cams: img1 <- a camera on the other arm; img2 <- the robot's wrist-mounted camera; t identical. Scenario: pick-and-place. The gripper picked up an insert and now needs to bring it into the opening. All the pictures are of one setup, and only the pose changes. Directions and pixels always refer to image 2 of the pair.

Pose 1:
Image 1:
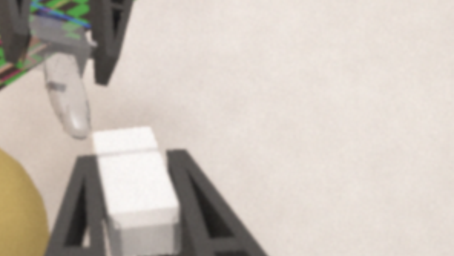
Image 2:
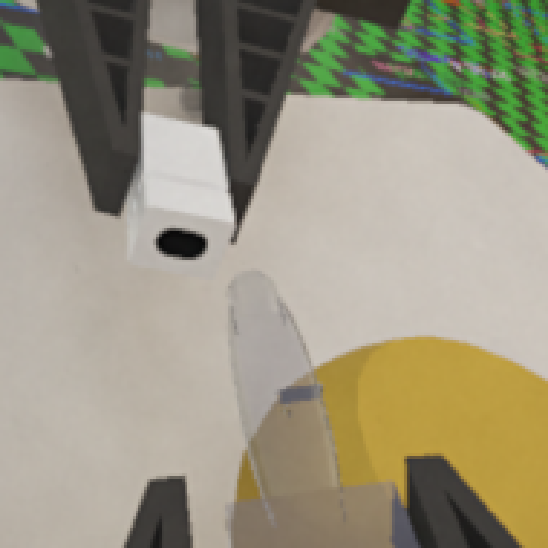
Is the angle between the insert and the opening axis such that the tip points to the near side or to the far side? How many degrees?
2 deg to the near side
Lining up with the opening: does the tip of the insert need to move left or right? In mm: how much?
7.3 mm left
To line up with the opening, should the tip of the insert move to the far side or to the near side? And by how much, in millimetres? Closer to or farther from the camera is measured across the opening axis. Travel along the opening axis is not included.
2.4 mm to the near side
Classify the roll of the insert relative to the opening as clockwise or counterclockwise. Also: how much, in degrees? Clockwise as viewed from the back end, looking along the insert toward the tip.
21 deg counterclockwise
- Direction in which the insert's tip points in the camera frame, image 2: [-0.09, -0.57, 0.82]

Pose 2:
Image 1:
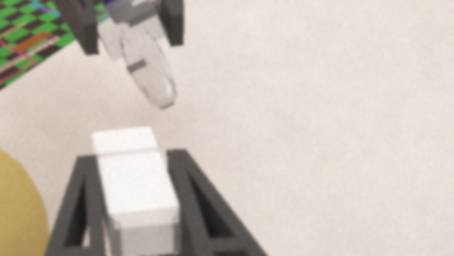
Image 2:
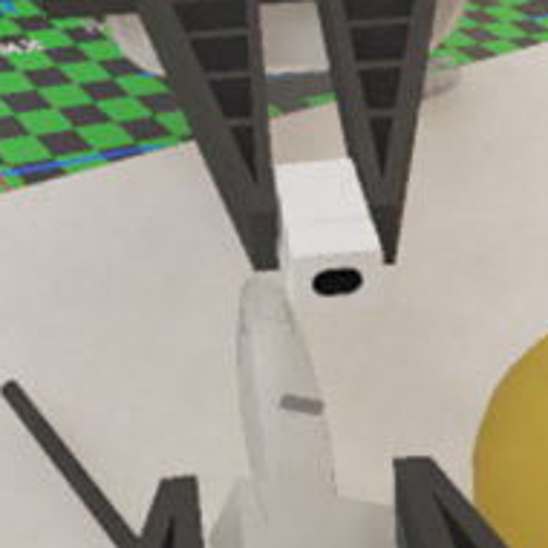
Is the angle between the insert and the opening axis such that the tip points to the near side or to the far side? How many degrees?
2 deg to the near side
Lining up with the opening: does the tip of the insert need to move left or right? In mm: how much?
9.2 mm right
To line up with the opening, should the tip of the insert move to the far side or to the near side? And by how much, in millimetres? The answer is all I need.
6.8 mm to the far side
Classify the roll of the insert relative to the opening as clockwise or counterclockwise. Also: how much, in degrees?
22 deg clockwise
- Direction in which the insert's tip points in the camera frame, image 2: [-0.02, -0.55, 0.83]

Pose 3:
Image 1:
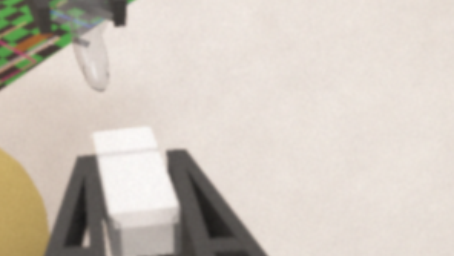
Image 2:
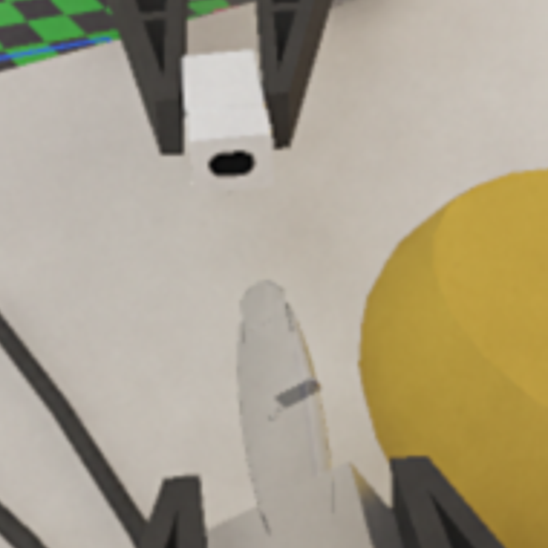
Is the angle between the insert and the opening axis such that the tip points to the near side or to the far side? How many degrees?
4 deg to the far side
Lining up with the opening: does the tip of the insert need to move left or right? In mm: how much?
1.2 mm left
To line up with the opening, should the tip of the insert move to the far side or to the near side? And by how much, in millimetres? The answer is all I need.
0.4 mm to the near side
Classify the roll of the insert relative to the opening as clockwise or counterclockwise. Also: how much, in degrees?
29 deg counterclockwise
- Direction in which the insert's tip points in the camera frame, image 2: [-0.01, -0.53, 0.85]

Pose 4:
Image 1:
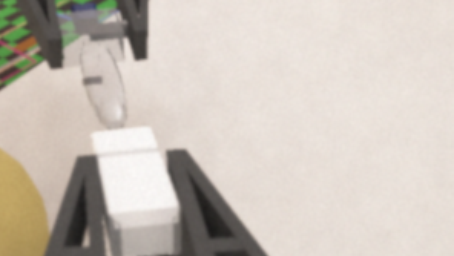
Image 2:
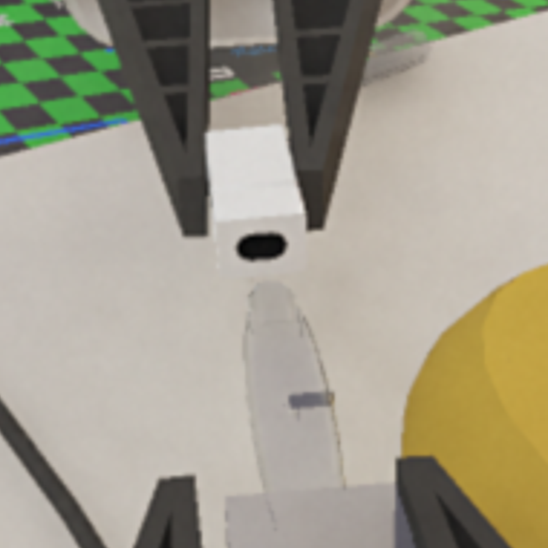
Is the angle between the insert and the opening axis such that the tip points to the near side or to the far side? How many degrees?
0 deg
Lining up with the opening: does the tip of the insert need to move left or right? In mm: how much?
0.0 mm
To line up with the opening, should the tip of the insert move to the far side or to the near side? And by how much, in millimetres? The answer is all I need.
0.0 mm
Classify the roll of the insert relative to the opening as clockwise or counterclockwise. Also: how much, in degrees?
0 deg
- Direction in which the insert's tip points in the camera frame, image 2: [-0.01, -0.53, 0.85]
